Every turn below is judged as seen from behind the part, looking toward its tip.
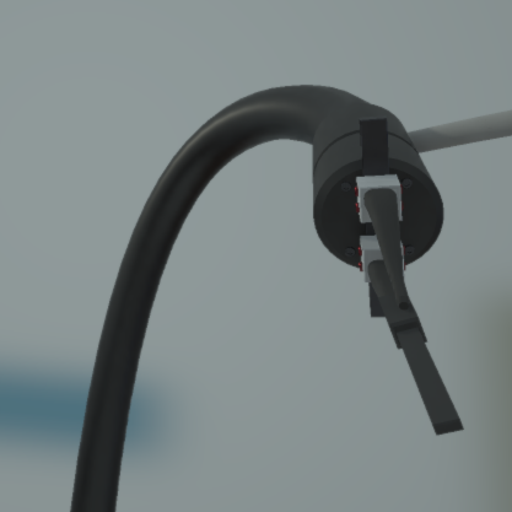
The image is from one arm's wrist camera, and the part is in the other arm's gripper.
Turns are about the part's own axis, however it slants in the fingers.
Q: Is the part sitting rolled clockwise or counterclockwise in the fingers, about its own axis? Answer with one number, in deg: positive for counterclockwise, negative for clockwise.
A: -16
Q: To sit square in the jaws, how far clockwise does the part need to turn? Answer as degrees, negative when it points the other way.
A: -16
